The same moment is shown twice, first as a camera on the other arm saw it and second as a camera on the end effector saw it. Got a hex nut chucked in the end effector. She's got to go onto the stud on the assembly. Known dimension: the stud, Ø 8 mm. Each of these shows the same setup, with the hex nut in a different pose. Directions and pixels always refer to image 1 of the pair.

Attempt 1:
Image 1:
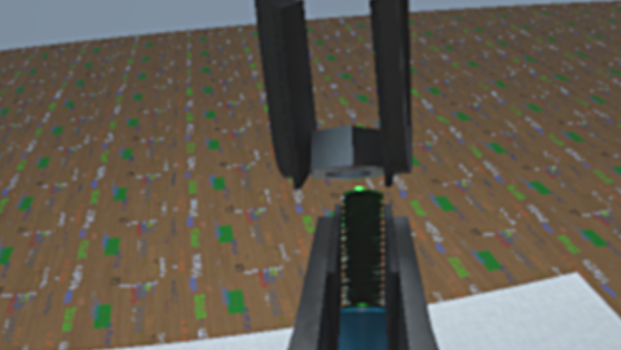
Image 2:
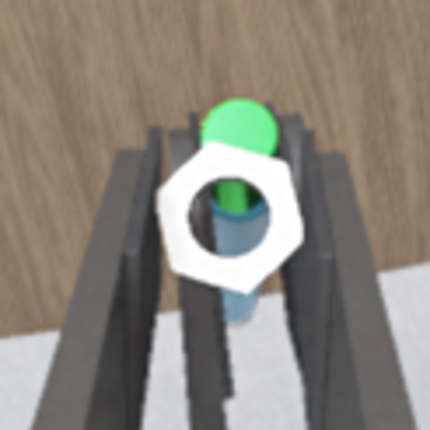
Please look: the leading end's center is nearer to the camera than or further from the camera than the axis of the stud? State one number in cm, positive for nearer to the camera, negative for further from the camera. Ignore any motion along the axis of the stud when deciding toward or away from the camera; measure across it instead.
0.94
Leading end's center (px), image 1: (349, 174)
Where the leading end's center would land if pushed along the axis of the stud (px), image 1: (349, 179)

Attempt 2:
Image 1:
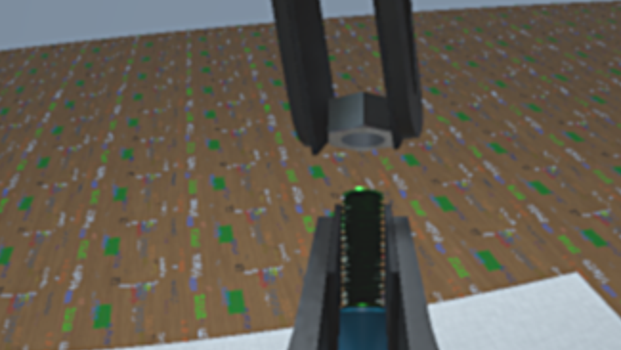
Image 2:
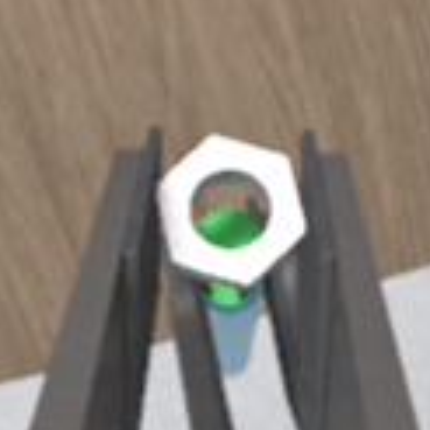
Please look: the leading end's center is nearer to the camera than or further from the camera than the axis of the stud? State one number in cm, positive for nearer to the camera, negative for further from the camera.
0.00
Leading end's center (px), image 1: (363, 140)
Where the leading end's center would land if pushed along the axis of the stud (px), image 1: (363, 193)

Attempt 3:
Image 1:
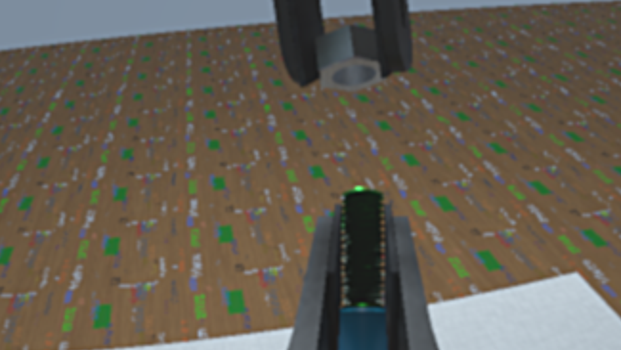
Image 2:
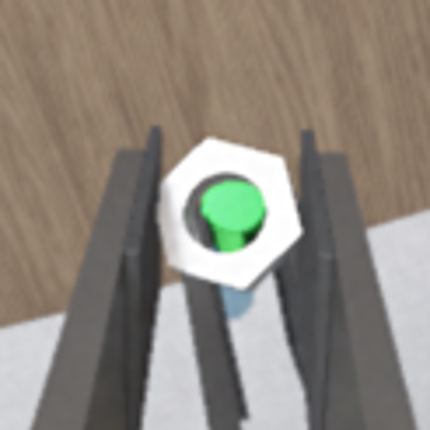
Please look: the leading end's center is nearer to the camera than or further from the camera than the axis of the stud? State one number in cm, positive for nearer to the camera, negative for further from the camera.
0.58
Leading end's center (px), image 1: (354, 75)
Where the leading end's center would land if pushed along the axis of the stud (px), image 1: (353, 185)
